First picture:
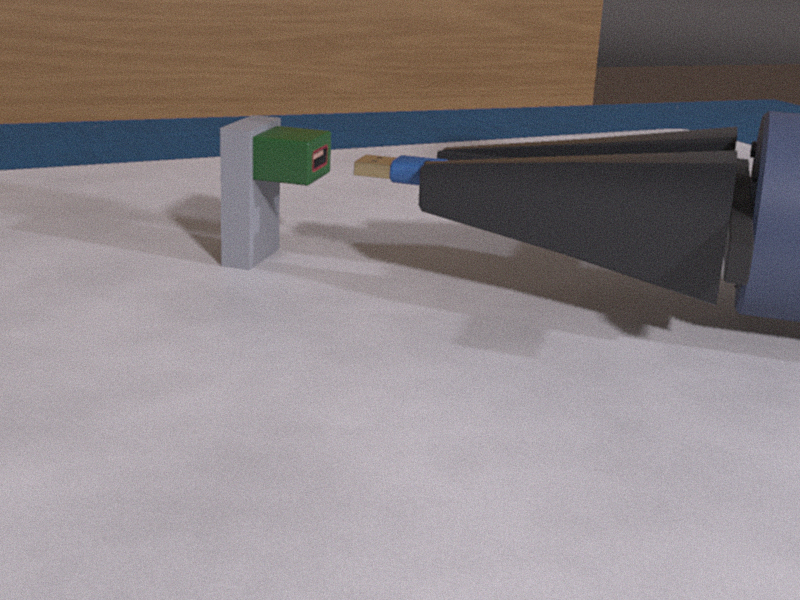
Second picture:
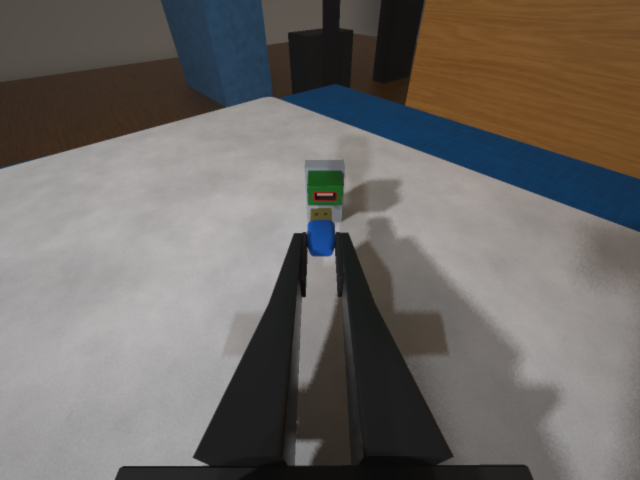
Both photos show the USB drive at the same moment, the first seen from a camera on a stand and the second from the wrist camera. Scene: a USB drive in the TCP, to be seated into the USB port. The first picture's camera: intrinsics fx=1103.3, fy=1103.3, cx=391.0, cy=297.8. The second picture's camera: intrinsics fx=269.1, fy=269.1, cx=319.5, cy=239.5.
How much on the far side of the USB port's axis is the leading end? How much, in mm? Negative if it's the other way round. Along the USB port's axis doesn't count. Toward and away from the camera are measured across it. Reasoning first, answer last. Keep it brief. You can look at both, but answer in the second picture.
The second picture: leading end at (321, 211), USB port at (325, 196)
The first picture: leading end at (359, 164), USB port at (320, 158)
Let g be the gap along the axis, d the offset away from the second picture's camera, and s the offset to the right in the second picture
s ≈ -2.5 mm
In the second picture it looks 8.2 mm out along the axis: 0.57 g + 0.82 d + 0.01 s = 8.2
In the first picture it looks 12.6 mm out along the axis: 0.94 g + 0.08 d + 0.32 s = 12.6
Solving: g = 14.2 mm, d = 0.1 mm
=> +0.1

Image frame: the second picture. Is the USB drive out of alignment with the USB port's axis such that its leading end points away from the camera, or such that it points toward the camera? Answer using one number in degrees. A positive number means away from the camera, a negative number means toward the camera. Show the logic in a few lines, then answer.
If it were straight, the USB drive would be seen about 38° from end-on
It's seen about 38° from end-on
Its rear end leans 38 - 38 = 0°
=> 0
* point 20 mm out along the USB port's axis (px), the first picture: (379, 164)
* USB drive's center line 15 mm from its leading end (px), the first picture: (405, 169)
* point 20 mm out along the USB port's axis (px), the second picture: (325, 217)
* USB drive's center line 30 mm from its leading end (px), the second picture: (321, 248)
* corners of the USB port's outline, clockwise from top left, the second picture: (314, 193), (335, 192), (335, 199), (314, 200)
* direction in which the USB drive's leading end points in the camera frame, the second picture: [0.00, -0.70, 0.72]
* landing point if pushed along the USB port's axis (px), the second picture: (320, 196)
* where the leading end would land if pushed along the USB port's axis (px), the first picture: (317, 160)

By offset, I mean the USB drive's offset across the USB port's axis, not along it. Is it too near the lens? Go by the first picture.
Yes
